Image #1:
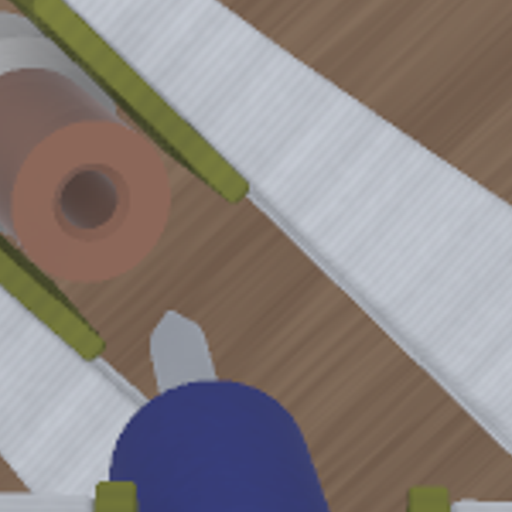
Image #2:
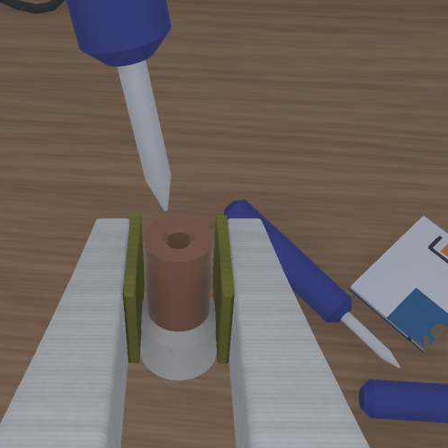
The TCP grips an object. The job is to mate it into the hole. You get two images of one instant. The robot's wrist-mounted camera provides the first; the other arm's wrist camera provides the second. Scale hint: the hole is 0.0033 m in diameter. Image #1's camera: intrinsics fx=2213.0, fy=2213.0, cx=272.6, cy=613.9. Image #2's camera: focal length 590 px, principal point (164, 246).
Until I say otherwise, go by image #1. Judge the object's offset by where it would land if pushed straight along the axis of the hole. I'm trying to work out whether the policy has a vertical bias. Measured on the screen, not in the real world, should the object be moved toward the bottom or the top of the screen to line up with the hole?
Top
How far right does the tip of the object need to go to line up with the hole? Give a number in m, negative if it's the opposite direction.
-0.0018
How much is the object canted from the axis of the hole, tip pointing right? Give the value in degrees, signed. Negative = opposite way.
+13
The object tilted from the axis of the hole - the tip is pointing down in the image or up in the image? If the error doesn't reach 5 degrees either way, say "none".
none
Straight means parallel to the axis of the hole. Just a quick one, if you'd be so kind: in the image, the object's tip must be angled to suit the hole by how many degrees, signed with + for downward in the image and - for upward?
+2°
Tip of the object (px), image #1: (170, 314)
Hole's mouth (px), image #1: (91, 202)
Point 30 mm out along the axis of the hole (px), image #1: (281, 383)
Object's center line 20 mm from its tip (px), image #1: (210, 474)
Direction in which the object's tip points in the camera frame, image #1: [-0.13, -0.48, 0.87]
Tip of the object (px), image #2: (165, 210)
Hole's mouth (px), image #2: (178, 237)
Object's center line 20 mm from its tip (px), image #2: (124, 35)
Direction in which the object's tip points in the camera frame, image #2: [0.20, 0.80, 0.57]
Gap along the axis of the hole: 0.0080 m
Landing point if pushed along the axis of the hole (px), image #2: (166, 260)
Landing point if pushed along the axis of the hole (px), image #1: (126, 270)
